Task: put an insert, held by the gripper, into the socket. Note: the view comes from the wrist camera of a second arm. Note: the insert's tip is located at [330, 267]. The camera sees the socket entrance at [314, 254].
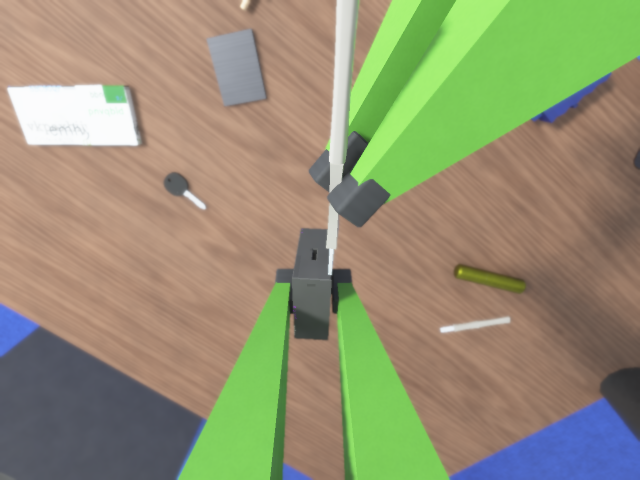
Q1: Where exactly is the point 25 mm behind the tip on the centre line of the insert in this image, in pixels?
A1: [334, 214]
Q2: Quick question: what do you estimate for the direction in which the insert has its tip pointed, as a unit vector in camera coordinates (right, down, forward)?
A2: [0.00, 0.66, 0.75]
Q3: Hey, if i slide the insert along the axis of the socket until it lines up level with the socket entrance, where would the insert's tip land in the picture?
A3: [330, 272]
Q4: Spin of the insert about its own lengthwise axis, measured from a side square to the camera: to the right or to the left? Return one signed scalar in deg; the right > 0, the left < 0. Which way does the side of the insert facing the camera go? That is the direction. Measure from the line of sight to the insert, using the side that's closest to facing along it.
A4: -3
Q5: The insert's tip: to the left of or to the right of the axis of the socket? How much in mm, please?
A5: 6 mm right
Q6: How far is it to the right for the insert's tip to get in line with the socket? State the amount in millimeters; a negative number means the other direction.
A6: -6
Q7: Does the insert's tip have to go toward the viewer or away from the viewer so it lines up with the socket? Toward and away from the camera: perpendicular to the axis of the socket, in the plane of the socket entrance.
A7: Away
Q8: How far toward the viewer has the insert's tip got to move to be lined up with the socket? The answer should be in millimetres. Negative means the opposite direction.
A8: -9
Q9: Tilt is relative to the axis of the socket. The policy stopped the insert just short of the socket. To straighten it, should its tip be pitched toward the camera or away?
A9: Its tip should be pitched toward the camera.
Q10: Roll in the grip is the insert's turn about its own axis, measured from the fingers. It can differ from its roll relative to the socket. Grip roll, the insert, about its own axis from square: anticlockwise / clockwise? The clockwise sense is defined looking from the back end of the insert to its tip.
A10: Clockwise
